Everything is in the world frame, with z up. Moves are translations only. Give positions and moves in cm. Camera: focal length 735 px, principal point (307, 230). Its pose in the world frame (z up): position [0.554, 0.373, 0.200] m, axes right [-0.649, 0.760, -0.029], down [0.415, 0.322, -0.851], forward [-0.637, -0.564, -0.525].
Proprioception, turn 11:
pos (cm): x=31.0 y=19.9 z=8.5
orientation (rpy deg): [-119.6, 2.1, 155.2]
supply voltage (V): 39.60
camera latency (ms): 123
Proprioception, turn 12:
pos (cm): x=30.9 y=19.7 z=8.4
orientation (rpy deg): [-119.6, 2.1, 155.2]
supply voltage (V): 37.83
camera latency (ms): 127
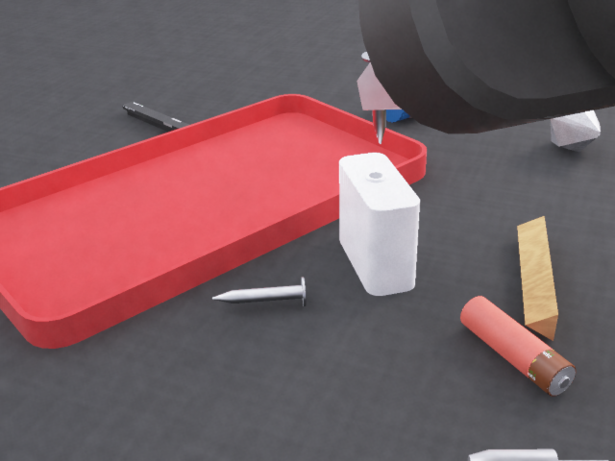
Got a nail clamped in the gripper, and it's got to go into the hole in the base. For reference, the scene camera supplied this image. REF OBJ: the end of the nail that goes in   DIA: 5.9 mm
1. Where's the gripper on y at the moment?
19.7
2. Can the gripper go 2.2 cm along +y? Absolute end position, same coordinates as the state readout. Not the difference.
x=30.9 y=21.9 z=8.4
